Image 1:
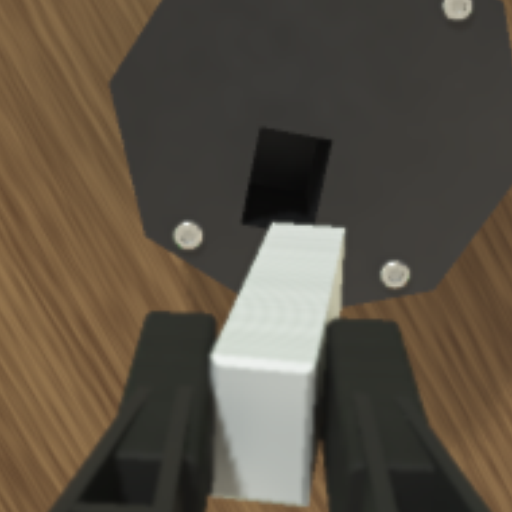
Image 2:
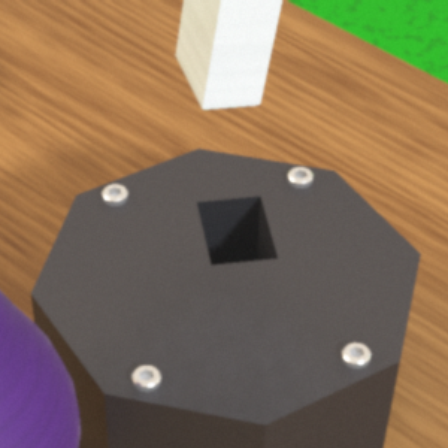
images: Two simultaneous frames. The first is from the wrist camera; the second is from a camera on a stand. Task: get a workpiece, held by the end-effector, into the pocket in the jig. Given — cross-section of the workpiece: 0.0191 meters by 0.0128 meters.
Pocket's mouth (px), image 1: x=286, y=182
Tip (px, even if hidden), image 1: x=306, y=275
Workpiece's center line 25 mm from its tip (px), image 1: x=291, y=324
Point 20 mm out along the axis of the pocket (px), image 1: x=288, y=209
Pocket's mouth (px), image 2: x=236, y=229
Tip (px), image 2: x=216, y=82
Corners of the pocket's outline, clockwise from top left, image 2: x=196, y=202, x=260, y=196, x=278, y=258, x=211, y=265
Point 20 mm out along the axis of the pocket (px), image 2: x=239, y=162
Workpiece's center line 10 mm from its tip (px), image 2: x=223, y=42
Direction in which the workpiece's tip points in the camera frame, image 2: [-0.13, 0.65, 0.75]
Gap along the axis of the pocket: 36.5 mm
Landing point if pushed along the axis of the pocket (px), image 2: x=213, y=212
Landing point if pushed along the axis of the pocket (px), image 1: x=300, y=217

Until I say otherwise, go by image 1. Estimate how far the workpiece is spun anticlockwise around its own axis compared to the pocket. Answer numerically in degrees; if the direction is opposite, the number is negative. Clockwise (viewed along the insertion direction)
9

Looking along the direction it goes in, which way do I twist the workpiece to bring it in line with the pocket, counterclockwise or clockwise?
Twist it 9° clockwise.

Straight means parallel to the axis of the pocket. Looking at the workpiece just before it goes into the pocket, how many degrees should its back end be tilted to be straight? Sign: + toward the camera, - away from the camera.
-2°

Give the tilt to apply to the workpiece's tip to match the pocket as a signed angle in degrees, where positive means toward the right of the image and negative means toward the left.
-7°

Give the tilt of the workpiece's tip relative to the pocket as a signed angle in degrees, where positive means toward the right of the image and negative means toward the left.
+7°

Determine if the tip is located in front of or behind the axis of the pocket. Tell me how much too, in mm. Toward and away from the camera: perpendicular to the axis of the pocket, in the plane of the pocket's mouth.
7.8 mm behind

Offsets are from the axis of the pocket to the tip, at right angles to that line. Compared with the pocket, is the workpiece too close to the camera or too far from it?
Too far
